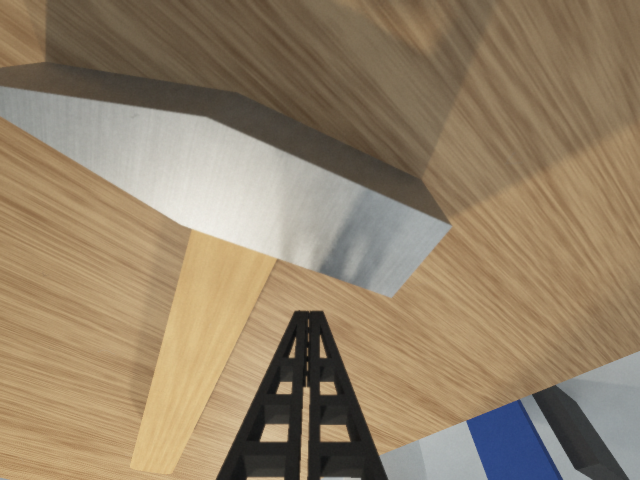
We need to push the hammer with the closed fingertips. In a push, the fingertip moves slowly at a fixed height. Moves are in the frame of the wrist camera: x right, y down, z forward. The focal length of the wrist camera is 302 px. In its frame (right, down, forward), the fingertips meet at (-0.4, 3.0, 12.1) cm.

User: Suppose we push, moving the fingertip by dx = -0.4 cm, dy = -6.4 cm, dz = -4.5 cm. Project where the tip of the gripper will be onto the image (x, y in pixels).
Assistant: (287, 105)

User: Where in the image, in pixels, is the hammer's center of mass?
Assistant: (259, 215)

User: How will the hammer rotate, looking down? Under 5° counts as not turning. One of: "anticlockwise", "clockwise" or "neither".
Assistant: anticlockwise

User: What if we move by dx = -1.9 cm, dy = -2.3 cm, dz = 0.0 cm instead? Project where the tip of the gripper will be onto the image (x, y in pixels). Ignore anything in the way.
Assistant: (260, 257)

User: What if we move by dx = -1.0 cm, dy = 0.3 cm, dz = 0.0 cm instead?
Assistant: (284, 322)

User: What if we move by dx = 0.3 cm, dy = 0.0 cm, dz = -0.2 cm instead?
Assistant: (317, 314)

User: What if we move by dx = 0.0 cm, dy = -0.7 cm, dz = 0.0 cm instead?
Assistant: (309, 296)

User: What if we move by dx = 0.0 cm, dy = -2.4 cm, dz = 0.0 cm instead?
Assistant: (309, 255)
